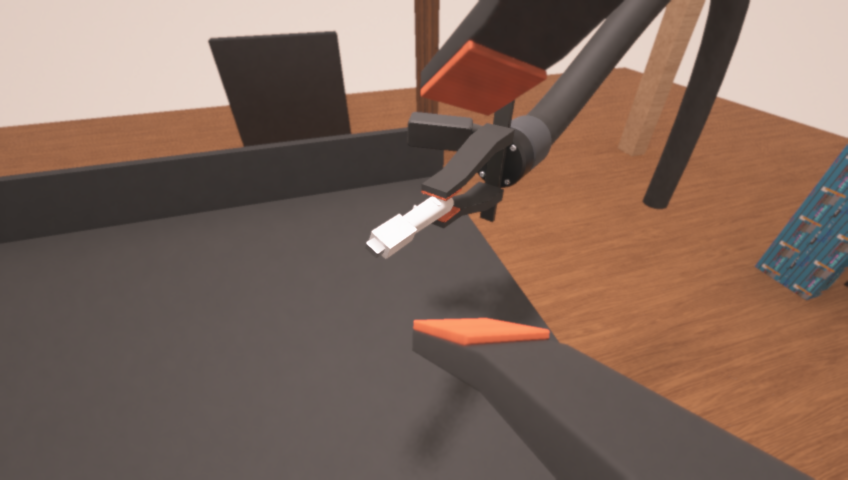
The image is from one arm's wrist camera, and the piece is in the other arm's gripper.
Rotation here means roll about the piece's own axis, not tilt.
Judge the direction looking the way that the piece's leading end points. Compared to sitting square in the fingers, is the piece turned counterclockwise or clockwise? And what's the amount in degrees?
Counterclockwise, 21°
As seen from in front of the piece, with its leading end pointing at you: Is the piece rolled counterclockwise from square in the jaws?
No
